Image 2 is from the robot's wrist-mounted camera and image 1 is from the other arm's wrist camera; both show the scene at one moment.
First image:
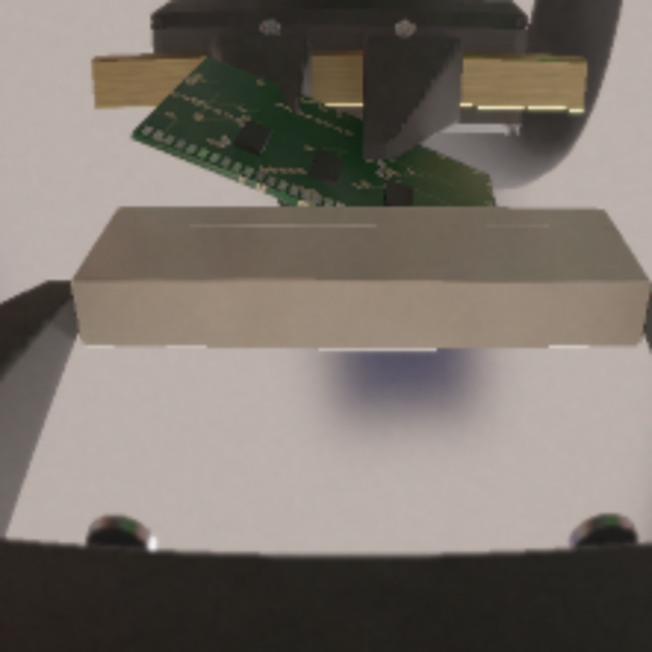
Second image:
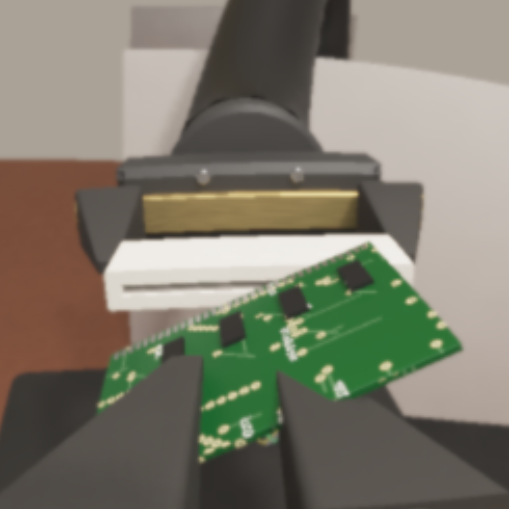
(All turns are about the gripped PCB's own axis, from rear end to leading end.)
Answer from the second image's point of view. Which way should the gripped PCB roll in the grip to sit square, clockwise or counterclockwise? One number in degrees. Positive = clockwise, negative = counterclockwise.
+23

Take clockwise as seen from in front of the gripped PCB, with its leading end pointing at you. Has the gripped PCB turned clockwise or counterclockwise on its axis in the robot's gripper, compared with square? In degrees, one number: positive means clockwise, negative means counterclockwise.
+23
